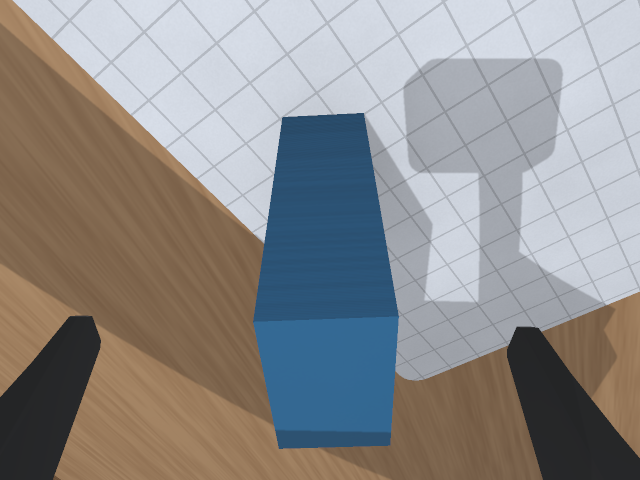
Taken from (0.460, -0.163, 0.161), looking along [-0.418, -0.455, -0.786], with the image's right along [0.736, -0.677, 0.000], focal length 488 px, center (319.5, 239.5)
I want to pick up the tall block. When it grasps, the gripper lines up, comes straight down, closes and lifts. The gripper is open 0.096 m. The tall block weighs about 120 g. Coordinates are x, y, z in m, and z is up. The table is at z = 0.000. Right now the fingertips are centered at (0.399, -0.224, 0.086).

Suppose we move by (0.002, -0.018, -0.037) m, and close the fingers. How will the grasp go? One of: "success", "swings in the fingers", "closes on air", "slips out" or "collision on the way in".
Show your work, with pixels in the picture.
Open fingertips: (196, 264) and (509, 272)
Their height above the table: 0.049 m
Way in: clear.
The fingers overlap it by 0.047 m from their tips.
Width at the pads: 0.034 m
Once gripped, the pads press on it head-on.
Weight: about 120 g
Center of mass: (327, 255), 0.004 m horizontally from the middle of where it's gripped
The pads can hold that.
Answer: success

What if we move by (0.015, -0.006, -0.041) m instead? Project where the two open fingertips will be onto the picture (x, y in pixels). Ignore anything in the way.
(193, 206) and (524, 216)

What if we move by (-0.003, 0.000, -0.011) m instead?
(106, 299) and (488, 309)
